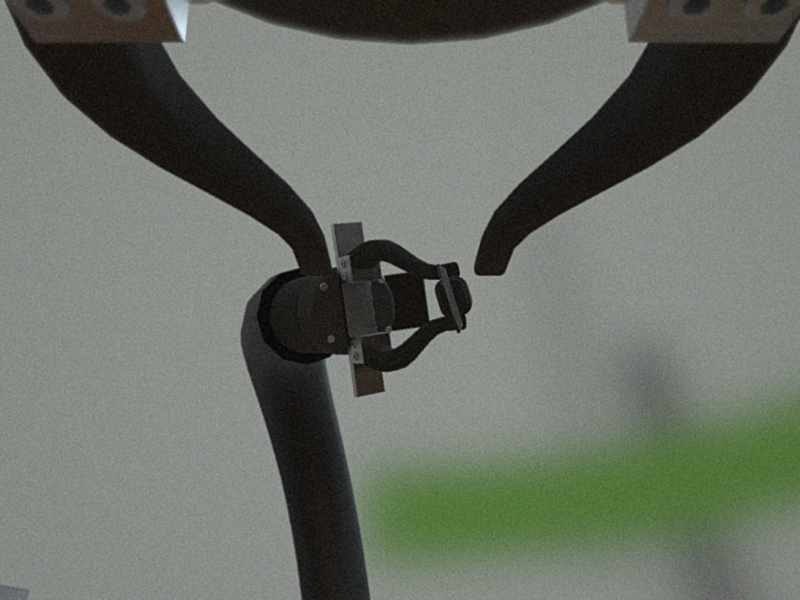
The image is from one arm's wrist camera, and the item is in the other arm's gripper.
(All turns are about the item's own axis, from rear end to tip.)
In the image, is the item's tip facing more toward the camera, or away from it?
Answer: Toward
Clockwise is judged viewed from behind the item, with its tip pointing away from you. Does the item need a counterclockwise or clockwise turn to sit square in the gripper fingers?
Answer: Counterclockwise
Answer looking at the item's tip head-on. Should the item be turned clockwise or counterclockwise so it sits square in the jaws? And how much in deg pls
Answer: Clockwise, 10°
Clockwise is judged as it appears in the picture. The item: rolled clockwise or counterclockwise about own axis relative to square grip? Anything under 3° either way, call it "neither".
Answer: Counterclockwise
